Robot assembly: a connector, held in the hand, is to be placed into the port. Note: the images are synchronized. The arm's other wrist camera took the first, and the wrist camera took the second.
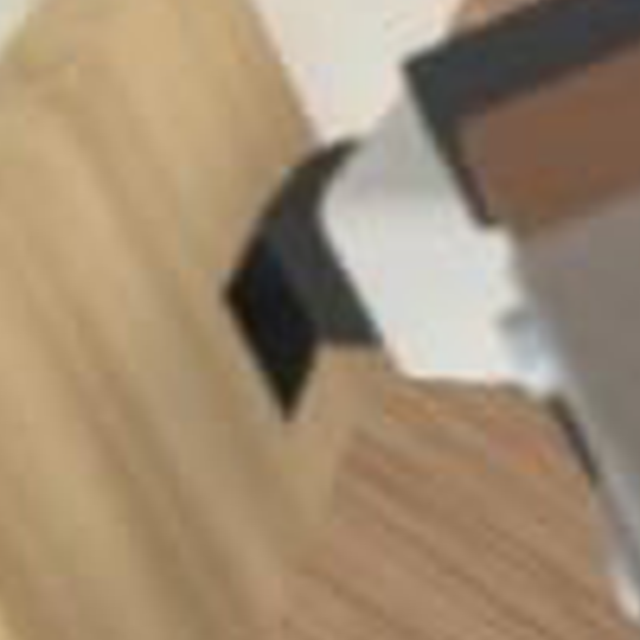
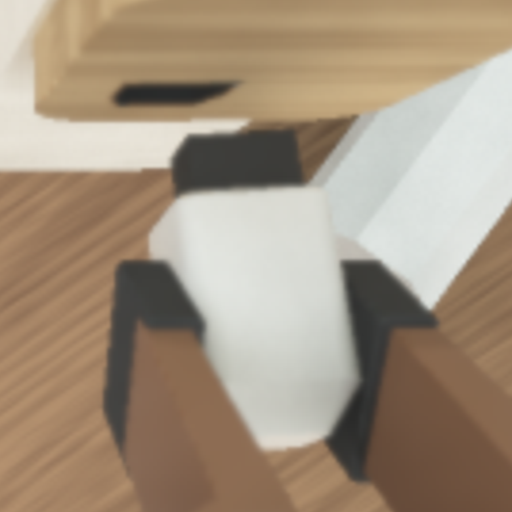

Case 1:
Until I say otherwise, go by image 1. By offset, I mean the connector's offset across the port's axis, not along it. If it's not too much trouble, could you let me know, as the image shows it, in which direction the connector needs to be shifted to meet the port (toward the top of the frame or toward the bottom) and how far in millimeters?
Toward the bottom of the frame, 6.1 mm
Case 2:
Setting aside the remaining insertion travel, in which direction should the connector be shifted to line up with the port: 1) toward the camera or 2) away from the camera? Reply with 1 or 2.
2
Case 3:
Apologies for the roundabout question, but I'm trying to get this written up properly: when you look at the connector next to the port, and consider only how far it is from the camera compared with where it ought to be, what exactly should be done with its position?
Move it farther from the camera
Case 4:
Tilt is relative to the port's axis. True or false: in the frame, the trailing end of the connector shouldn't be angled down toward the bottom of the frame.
True
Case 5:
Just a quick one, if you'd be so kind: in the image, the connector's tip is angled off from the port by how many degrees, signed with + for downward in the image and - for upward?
-5°
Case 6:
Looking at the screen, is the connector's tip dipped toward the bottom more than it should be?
No
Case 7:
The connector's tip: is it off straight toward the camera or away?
Away, by 11°.
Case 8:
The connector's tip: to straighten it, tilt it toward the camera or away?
Toward, by 11°.
